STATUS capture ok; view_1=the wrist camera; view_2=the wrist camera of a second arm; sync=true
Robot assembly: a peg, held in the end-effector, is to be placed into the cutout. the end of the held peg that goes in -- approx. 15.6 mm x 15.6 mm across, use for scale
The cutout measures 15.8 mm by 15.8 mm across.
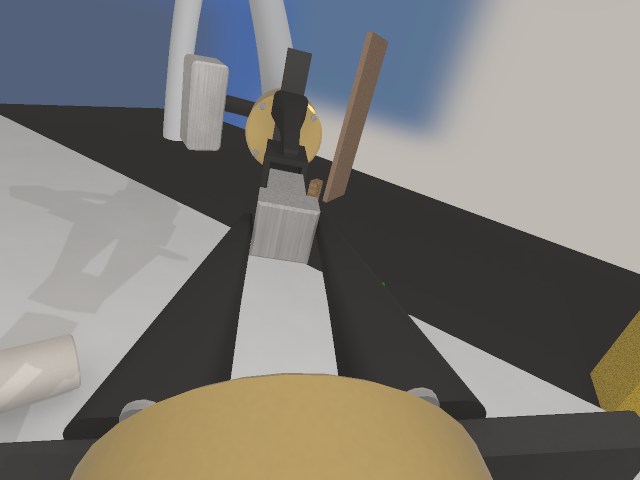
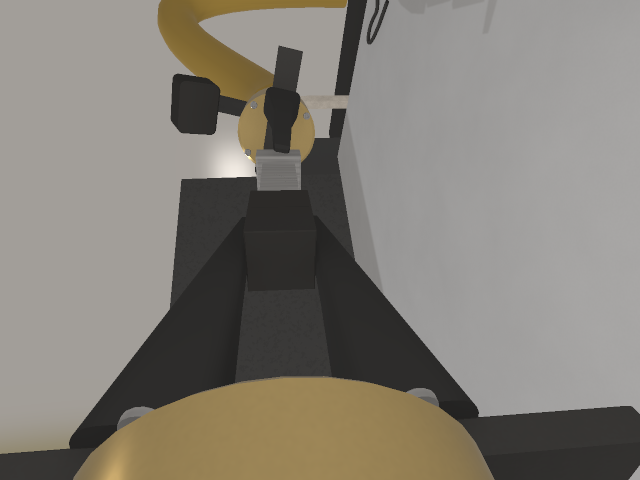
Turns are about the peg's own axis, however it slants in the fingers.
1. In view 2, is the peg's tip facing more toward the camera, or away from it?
Toward
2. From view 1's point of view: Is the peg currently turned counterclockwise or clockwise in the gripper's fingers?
Clockwise
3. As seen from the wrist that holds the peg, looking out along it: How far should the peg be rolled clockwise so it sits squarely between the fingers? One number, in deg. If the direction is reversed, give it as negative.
-11
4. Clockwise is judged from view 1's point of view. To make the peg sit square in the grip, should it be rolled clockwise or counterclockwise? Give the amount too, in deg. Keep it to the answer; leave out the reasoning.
11 degrees counterclockwise
